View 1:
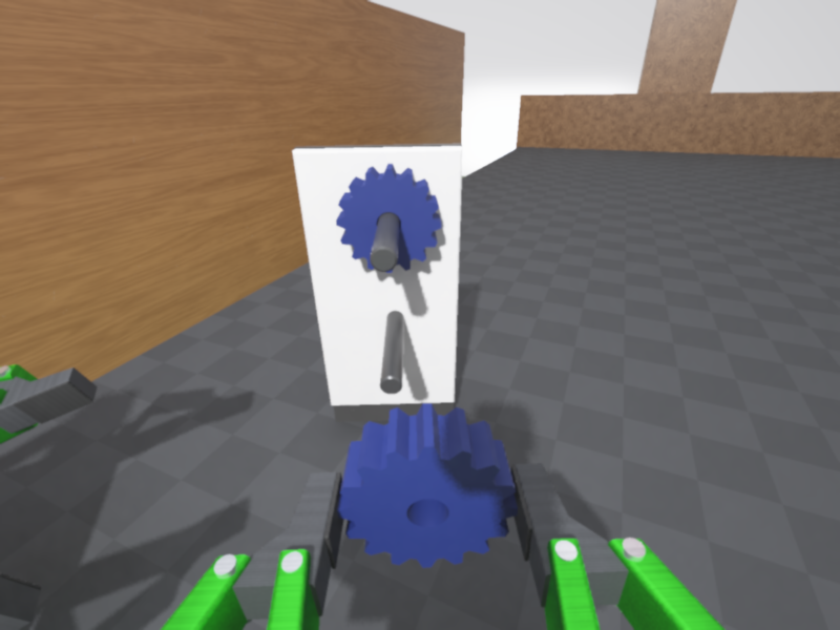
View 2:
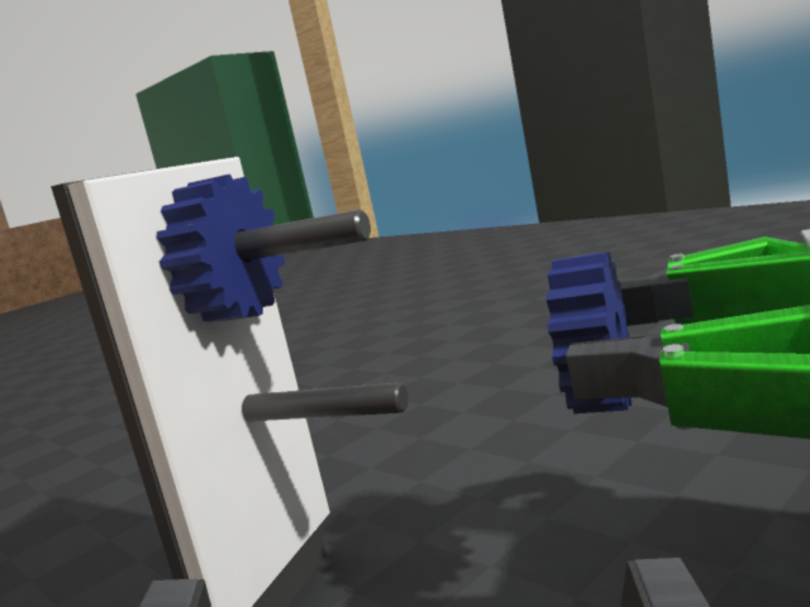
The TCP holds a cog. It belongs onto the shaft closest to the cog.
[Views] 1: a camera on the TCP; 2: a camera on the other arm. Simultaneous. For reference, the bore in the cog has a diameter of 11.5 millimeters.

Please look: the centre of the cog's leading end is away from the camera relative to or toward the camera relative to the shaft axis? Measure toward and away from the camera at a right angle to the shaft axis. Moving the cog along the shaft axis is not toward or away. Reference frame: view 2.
away

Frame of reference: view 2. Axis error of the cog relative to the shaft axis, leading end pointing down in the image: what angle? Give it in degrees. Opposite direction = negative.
1
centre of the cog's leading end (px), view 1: (426, 466)
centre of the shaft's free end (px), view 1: (391, 386)
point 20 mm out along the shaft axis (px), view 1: (389, 419)
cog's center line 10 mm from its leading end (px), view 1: (427, 493)
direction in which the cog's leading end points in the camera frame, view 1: [-0.01, -0.46, 0.89]
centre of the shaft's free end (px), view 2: (403, 397)
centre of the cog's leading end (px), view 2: (566, 335)
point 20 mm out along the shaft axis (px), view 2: (460, 393)
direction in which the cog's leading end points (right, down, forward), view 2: [-0.91, 0.13, 0.40]
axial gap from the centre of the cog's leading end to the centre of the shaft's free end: 53.7 mm
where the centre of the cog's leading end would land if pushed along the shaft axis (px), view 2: (409, 350)
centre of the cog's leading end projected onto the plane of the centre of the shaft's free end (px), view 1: (421, 363)
